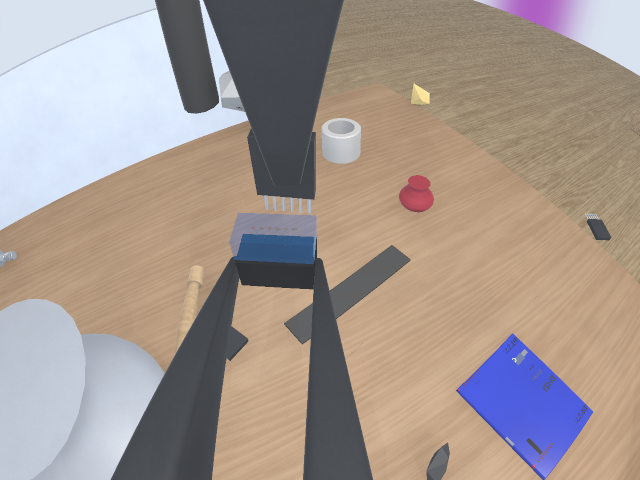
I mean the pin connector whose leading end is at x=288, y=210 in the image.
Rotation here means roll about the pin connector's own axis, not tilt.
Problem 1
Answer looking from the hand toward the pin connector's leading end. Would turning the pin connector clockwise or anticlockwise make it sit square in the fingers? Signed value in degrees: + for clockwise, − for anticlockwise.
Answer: -10

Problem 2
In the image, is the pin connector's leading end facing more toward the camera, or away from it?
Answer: away
